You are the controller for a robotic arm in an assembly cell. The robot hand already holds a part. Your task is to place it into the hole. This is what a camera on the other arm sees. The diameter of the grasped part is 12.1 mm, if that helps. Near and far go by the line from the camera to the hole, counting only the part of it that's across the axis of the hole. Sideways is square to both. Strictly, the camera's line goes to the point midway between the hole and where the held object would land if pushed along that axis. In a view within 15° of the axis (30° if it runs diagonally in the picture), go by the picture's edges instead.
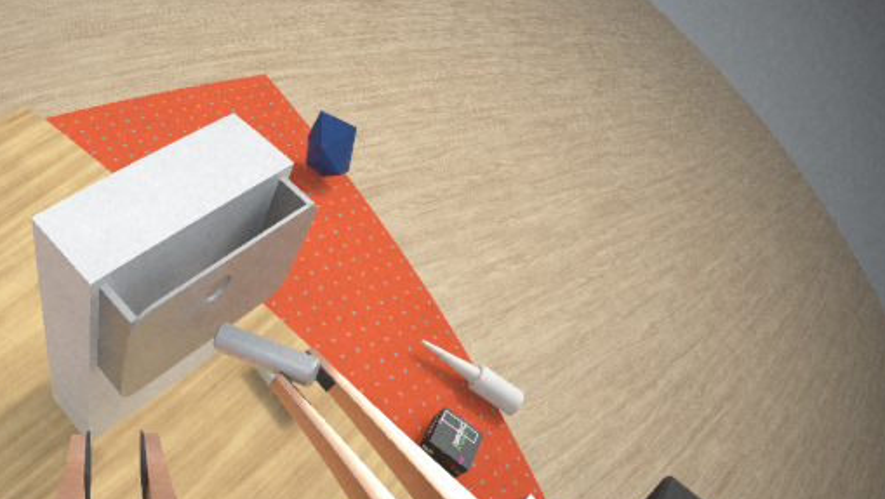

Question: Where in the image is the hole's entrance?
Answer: (217, 288)

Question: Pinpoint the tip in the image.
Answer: (219, 336)

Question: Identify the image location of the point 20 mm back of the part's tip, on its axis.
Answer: (263, 353)

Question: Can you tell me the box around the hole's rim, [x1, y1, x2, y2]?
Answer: [203, 274, 231, 302]

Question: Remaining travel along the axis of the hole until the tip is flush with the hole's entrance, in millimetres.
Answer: 7 mm

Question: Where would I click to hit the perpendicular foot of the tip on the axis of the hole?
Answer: (230, 301)

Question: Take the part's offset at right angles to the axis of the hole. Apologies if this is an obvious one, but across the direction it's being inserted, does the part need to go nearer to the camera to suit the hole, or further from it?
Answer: nearer

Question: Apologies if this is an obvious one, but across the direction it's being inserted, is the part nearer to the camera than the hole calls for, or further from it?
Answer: further

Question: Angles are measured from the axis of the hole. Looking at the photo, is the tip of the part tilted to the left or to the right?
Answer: To the left.

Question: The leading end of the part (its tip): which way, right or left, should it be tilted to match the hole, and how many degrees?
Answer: Right, 24.6°

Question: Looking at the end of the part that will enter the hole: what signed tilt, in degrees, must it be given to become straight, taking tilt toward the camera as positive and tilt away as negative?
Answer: 6.7°

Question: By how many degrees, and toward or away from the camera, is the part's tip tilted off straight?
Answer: 6.7 degrees, away from the camera.

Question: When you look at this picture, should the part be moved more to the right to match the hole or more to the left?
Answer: right

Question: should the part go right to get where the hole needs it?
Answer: yes
